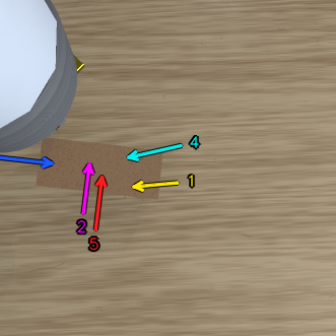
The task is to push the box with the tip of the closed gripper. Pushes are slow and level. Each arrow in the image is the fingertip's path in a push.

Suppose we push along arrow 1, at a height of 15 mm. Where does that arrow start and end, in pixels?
From [177, 182] to [134, 186]

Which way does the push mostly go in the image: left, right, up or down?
left

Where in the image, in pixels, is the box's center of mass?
[102, 169]

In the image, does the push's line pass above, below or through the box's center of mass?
Below it

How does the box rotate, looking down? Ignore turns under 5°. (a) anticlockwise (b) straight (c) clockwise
c
